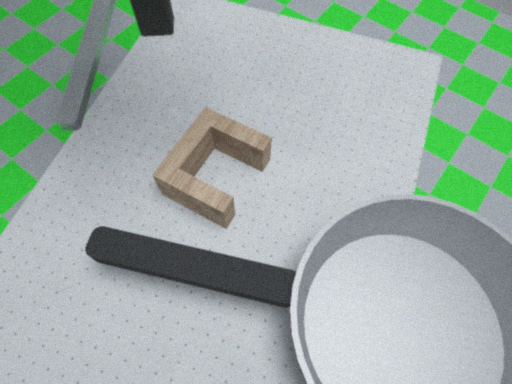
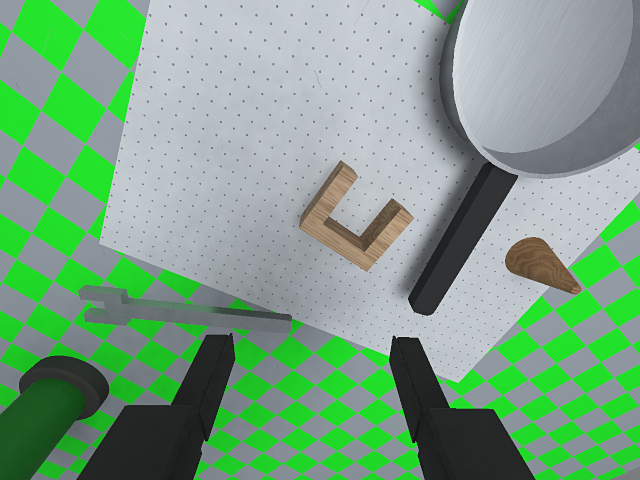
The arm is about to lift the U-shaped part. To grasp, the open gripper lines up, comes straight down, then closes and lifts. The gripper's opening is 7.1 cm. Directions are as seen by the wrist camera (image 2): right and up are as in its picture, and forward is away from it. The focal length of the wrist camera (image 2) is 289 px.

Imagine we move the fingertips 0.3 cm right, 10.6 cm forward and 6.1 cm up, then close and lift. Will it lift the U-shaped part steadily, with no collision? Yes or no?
No
